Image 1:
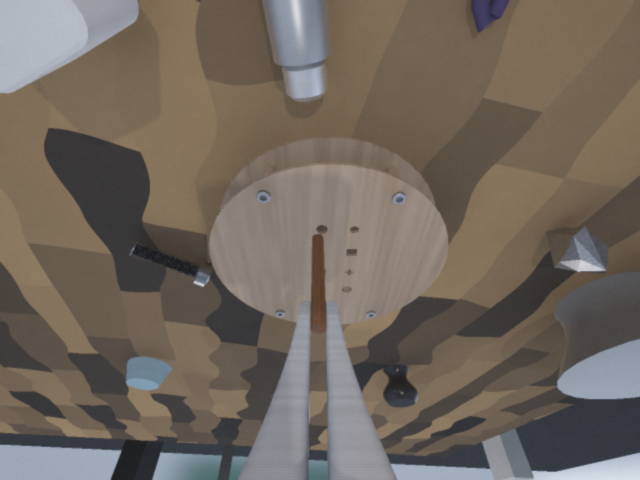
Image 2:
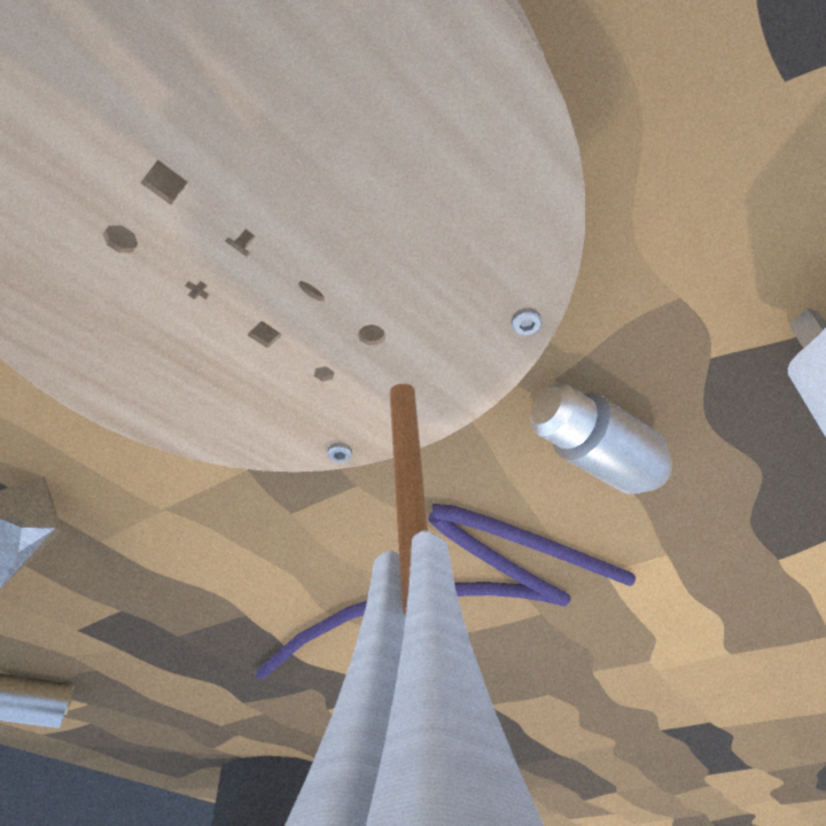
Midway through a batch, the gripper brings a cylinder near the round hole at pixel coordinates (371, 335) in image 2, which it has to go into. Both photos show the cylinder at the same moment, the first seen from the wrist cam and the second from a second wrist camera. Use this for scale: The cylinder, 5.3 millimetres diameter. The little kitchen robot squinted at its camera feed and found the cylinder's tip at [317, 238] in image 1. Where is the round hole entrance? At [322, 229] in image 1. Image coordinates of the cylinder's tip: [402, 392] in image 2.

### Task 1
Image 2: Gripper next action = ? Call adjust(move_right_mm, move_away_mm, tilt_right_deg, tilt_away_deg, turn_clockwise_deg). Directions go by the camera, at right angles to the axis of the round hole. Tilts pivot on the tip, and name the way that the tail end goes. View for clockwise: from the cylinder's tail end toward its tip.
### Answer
adjust(-6.8, -3.5, -3, -4, 0)
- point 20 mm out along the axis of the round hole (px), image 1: [322, 259]
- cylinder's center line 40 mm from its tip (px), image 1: [318, 311]
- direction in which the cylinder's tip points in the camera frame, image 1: [-0.01, -0.64, 0.77]
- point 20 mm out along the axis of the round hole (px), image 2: [368, 401]
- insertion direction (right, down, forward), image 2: [-0.01, -0.73, 0.69]
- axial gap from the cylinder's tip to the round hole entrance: 13.7 mm
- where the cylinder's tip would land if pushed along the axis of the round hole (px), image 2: [402, 348]
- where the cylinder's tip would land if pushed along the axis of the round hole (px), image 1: [318, 218]
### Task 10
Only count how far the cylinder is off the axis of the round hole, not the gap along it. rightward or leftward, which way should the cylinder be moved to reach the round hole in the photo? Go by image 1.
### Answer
rightward
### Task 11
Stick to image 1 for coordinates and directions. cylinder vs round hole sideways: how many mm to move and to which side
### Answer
2.0 mm, right
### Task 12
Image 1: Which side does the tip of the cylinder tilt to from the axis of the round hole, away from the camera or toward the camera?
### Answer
away
